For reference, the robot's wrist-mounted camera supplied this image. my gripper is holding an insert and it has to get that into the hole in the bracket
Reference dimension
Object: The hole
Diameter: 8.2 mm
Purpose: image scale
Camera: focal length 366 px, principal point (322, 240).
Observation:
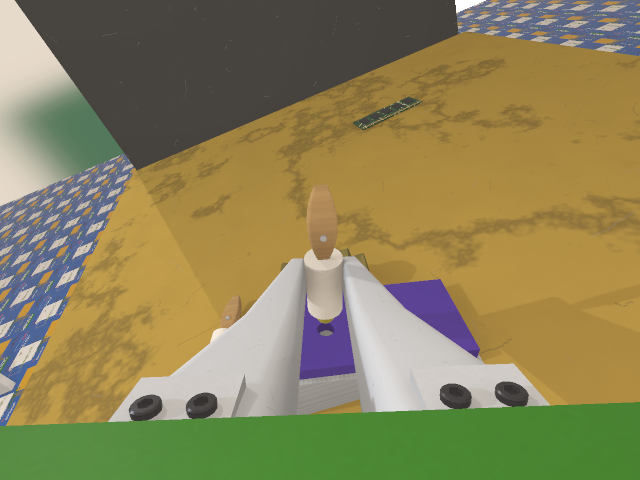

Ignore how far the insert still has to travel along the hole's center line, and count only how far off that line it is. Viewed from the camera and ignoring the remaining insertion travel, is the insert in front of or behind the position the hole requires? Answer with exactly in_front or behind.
in_front
